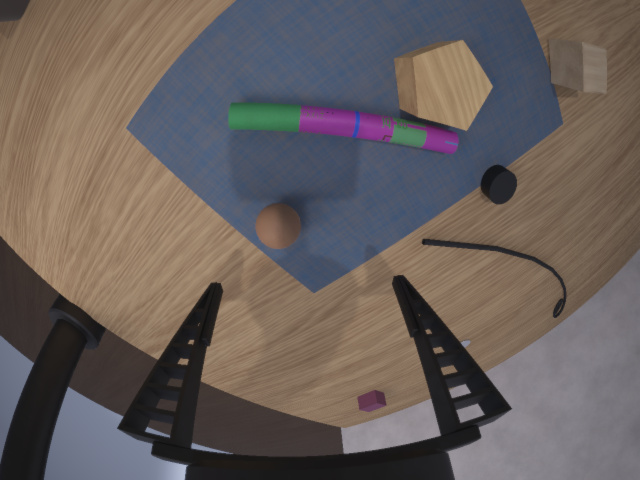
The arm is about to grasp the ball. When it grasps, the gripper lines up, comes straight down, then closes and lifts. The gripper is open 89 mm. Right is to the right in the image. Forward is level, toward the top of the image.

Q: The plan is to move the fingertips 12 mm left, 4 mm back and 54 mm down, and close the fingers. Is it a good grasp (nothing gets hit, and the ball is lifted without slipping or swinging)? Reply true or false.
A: true
